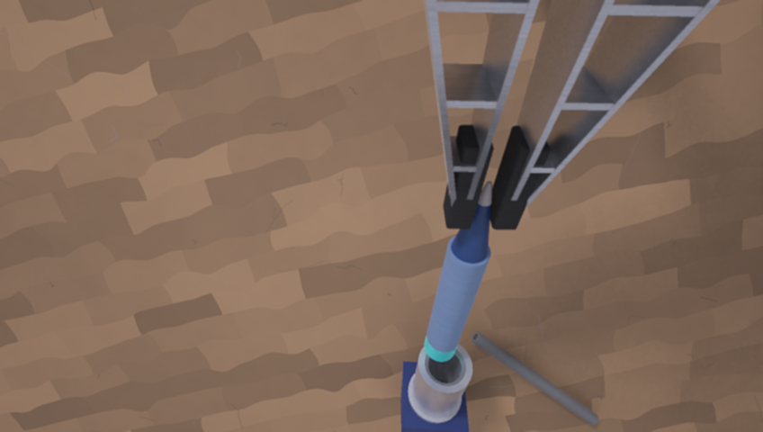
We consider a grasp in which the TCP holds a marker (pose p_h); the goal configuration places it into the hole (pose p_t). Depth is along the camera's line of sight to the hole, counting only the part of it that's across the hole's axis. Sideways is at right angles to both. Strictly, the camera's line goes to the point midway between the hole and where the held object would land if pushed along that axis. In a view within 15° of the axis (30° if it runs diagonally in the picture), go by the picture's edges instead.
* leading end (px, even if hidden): (439, 347)
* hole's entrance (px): (445, 364)
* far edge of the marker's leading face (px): (443, 336)
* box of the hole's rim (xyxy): [428, 348, 462, 381]
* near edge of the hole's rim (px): (440, 380)
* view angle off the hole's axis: 24°
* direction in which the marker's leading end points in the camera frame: [-0.03, 0.72, 0.69]
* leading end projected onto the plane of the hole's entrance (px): (439, 347)
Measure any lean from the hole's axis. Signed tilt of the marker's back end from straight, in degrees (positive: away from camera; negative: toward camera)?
+3°
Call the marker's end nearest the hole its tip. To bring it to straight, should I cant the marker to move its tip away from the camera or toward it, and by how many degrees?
Tip away from the camera, 3°
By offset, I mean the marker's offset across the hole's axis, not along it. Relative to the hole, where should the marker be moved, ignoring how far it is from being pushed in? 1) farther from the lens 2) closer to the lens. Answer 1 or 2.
2
